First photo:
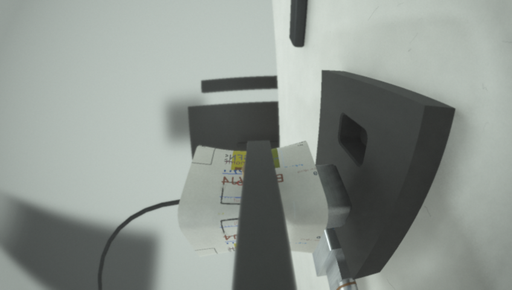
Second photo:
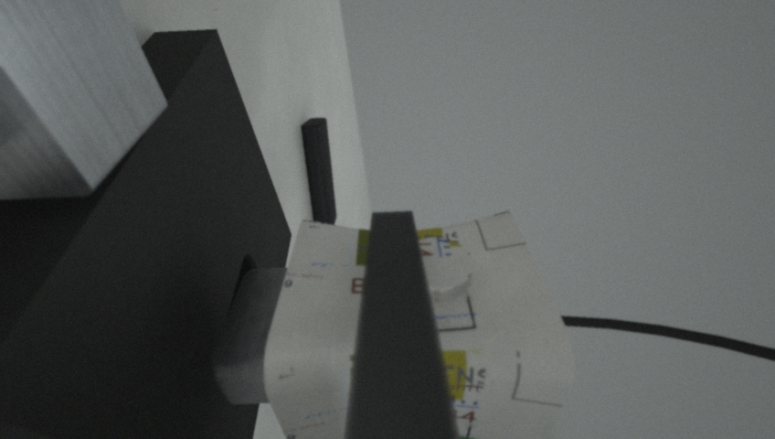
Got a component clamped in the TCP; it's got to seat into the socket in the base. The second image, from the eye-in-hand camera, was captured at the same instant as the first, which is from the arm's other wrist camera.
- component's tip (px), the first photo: (339, 193)
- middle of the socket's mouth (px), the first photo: (350, 137)
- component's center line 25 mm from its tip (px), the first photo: (290, 198)
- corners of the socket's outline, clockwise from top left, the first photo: (341, 112), (367, 133), (360, 167), (337, 140)
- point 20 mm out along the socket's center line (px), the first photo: (315, 138)
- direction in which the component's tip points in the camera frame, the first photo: [1.00, -0.04, -0.01]
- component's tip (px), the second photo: (239, 331)
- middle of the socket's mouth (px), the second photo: (244, 308)
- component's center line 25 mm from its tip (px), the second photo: (340, 327)
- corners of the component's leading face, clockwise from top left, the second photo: (247, 267), (262, 306), (229, 406), (206, 367)
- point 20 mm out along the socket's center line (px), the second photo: (306, 306)
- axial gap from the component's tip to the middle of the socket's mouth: 10.1 mm
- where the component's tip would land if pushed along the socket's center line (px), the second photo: (198, 332)
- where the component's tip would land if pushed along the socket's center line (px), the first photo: (356, 191)

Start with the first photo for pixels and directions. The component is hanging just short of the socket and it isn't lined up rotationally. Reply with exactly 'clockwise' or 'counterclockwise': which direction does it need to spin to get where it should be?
counterclockwise

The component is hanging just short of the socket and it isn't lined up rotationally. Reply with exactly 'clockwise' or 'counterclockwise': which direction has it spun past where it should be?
clockwise

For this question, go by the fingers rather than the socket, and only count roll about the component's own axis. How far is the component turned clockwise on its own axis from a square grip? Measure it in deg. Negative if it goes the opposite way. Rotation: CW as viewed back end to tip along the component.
0

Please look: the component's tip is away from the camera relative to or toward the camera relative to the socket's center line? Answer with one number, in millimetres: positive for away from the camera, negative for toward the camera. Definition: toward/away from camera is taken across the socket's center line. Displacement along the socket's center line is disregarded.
-3.6

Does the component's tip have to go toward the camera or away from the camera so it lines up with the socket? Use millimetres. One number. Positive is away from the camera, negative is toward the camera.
3.6

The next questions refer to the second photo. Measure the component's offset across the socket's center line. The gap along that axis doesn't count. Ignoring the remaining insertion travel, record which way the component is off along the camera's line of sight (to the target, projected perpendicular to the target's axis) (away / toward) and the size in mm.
Toward, 27.9 mm

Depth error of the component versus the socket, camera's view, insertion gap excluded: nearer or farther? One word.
nearer
